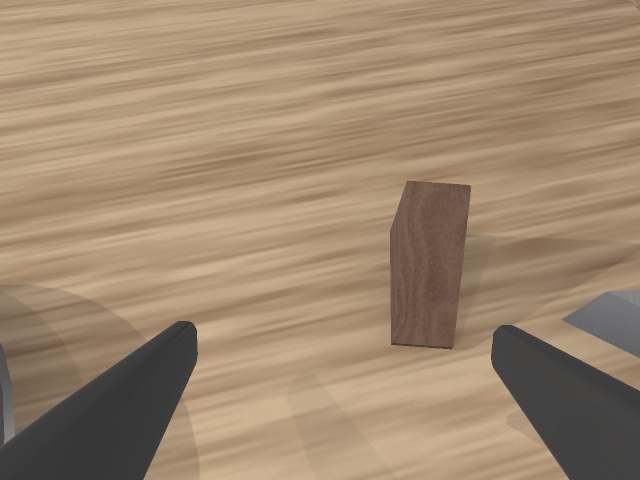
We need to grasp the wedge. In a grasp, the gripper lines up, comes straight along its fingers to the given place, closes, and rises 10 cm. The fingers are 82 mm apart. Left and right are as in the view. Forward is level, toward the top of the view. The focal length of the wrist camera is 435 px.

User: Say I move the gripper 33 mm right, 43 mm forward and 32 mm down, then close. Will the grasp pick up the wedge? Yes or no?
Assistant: Yes

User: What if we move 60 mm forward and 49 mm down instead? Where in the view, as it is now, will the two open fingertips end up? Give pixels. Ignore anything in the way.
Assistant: [240, 237] and [425, 240]

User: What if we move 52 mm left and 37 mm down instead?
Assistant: [70, 370] and [305, 373]

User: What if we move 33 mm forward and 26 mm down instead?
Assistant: [225, 271] and [448, 274]
